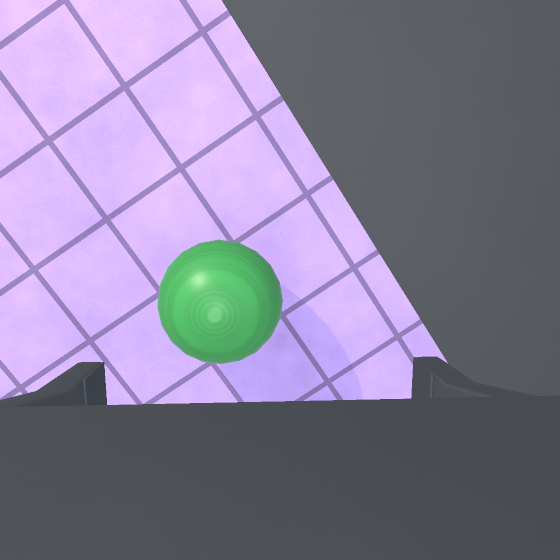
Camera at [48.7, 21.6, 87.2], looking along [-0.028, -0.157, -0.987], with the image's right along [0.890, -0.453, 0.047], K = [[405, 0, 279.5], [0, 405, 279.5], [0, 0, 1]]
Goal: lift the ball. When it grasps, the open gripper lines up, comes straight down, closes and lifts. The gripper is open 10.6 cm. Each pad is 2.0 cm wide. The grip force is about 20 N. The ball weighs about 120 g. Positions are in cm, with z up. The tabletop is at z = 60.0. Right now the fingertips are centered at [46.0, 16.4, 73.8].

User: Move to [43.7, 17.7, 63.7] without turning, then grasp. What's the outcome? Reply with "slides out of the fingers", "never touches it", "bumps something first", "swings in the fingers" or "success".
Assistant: success

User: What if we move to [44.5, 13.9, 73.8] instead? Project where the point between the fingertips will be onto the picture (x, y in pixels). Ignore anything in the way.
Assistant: [254, 463]

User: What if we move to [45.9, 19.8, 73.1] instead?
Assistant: [212, 299]

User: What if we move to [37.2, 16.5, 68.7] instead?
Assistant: [95, 423]

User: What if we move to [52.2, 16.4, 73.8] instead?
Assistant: [421, 305]

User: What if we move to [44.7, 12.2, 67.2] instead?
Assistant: [275, 412]

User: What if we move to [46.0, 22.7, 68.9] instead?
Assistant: [196, 221]

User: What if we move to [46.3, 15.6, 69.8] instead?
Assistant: [275, 362]

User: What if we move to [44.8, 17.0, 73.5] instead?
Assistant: [222, 385]
